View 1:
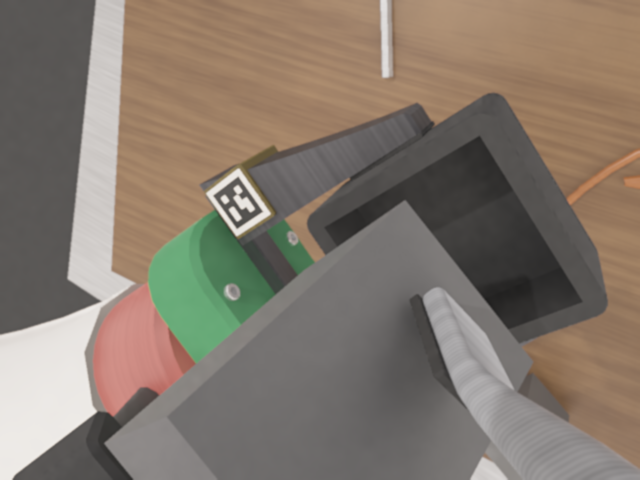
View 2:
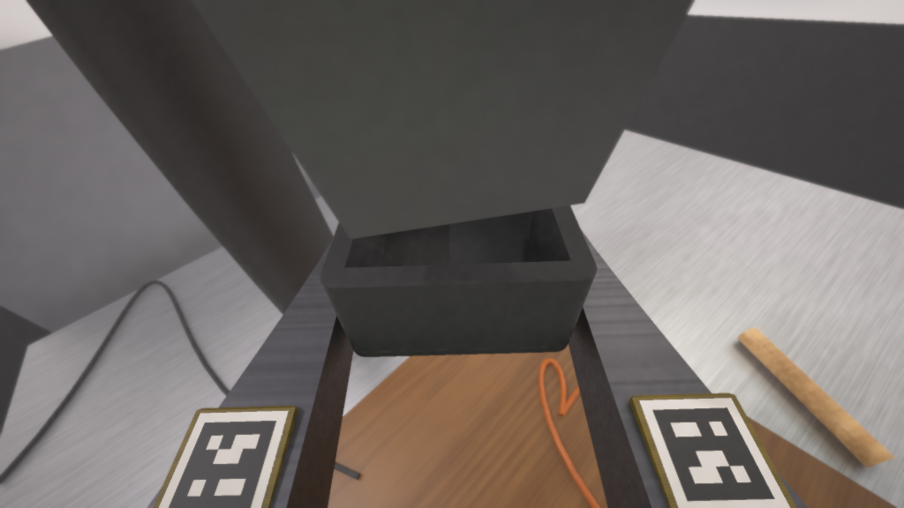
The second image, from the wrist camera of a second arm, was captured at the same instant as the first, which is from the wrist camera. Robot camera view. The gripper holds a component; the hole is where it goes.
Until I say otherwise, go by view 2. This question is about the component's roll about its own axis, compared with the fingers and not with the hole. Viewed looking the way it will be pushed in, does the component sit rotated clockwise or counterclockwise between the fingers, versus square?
clockwise

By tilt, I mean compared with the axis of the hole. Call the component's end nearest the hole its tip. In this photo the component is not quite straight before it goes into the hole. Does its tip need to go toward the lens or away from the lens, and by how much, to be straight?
Toward the lens, 19°

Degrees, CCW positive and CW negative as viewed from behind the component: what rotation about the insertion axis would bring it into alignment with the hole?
-7°

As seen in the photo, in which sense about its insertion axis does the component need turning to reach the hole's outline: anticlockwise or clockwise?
clockwise

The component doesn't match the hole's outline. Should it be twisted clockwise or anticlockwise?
clockwise

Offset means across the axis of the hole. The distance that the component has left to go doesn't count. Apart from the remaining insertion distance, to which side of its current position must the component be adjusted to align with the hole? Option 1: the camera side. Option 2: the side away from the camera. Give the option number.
2

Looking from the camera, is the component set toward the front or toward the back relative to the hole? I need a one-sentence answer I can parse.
It is set toward the front.
